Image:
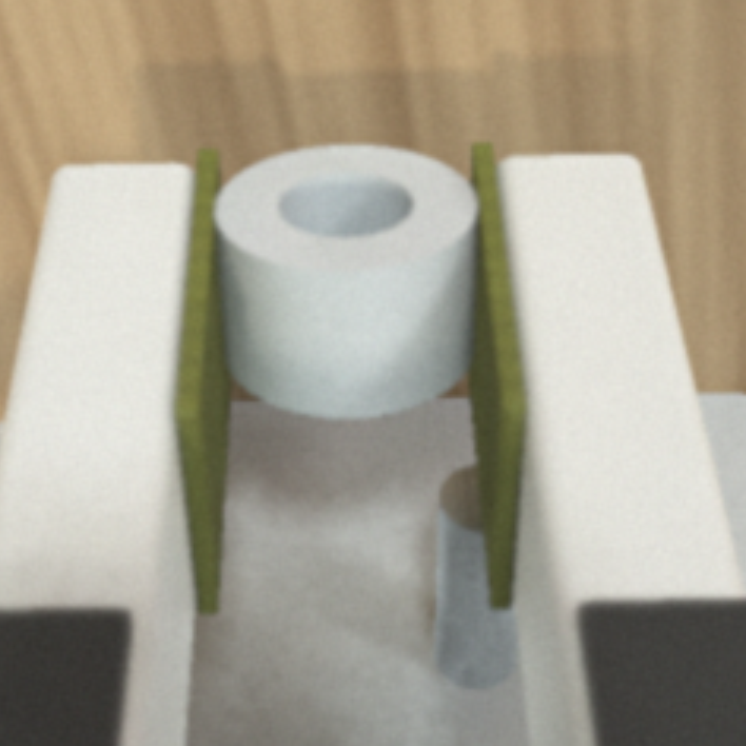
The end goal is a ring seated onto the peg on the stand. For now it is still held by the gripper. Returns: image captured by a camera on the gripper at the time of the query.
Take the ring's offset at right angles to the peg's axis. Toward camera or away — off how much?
2.6 mm away from the camera.
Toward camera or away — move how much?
2.6 mm toward the camera.
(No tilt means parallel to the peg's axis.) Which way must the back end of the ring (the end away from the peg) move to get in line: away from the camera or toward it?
Toward it
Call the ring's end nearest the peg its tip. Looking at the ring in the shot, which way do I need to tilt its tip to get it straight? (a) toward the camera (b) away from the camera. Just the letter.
b
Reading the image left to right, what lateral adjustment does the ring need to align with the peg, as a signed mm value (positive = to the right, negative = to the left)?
+10.0 mm
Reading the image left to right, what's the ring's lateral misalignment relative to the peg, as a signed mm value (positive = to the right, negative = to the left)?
-10.0 mm
